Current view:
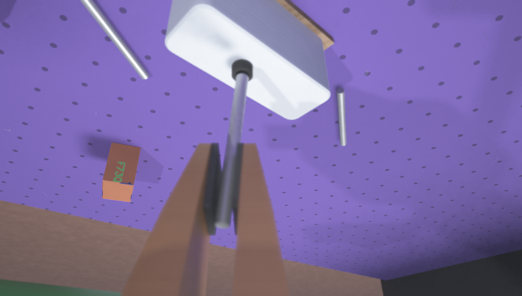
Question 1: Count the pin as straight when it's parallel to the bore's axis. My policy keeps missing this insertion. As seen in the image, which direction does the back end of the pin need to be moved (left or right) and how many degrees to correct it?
Right, 5.0 degrees

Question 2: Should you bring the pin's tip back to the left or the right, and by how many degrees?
The left, 5.0°

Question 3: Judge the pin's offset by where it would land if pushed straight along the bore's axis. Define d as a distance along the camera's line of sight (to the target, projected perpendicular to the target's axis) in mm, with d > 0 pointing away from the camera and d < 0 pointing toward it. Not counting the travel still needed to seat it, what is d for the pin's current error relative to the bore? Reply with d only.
-5.9

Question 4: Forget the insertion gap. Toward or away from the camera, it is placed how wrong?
Too much toward the camera

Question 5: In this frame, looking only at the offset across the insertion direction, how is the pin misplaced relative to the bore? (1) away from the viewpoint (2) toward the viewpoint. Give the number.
2
